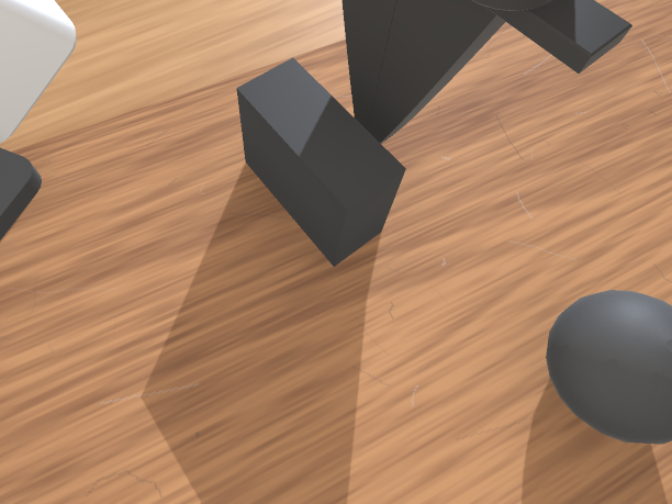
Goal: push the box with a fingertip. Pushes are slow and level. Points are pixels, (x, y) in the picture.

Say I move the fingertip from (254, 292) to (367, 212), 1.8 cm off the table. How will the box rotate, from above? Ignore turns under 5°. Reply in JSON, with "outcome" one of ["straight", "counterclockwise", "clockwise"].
{"outcome": "counterclockwise"}
